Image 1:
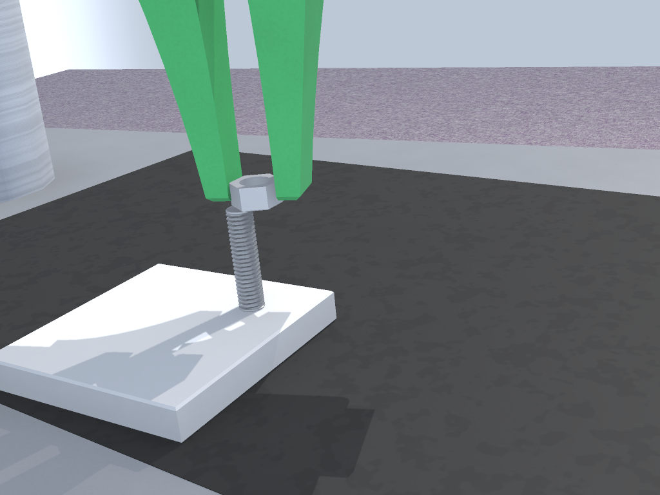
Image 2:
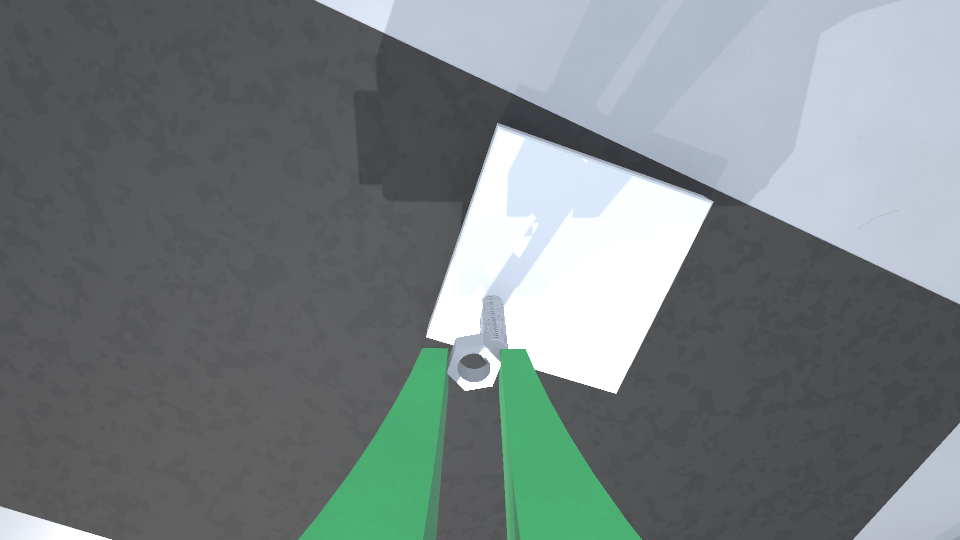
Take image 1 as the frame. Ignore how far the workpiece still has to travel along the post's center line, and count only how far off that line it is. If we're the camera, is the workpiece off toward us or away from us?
toward us
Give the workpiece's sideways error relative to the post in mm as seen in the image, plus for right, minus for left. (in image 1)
+5.4 mm
